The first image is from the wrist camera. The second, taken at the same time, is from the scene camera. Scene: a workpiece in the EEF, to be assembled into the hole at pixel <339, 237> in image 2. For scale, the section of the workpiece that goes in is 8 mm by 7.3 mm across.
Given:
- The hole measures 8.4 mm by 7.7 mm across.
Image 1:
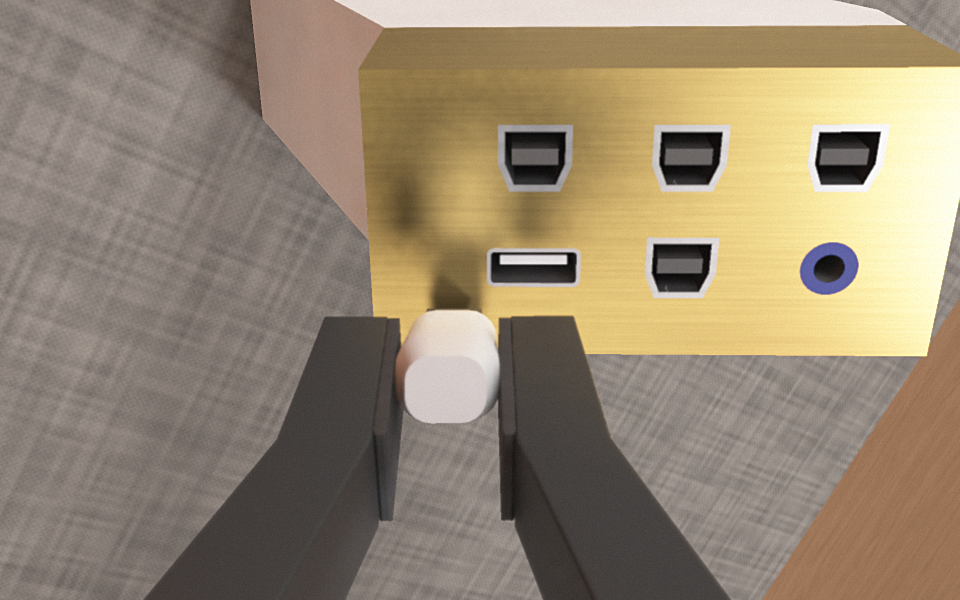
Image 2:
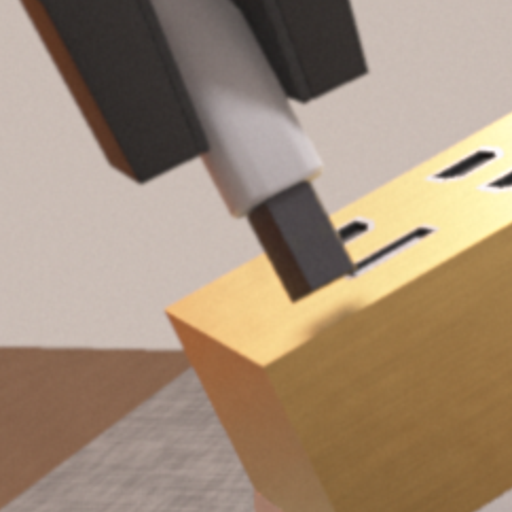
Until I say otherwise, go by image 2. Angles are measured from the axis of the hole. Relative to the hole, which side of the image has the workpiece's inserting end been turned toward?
Right
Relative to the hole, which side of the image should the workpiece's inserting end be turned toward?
Left
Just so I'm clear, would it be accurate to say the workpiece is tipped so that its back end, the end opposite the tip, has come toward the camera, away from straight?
No
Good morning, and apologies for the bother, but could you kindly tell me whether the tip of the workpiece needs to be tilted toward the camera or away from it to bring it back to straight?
Away
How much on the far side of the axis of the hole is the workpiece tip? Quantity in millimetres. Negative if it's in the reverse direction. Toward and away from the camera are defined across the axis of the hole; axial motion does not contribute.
-27.9
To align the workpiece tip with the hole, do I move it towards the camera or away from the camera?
away
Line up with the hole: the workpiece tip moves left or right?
right
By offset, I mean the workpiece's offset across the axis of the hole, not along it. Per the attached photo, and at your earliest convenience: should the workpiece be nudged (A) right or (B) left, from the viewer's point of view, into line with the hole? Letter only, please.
A
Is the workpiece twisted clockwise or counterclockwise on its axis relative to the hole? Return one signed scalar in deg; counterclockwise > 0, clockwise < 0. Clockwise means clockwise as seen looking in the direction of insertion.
0
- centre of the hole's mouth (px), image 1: (535, 158)
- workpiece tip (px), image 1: (454, 332)
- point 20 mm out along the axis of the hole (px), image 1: (538, 209)
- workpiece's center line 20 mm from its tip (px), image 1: (450, 357)
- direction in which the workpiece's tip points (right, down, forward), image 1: [0.00, -0.12, 0.99]
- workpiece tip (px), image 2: (327, 285)
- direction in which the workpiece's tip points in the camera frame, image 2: [0.47, 0.88, -0.02]
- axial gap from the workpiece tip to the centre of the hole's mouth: 3.0 mm
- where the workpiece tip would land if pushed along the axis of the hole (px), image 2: (337, 307)
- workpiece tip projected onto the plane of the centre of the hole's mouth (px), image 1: (455, 323)
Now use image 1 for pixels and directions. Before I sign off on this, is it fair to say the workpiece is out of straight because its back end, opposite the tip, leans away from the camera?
No
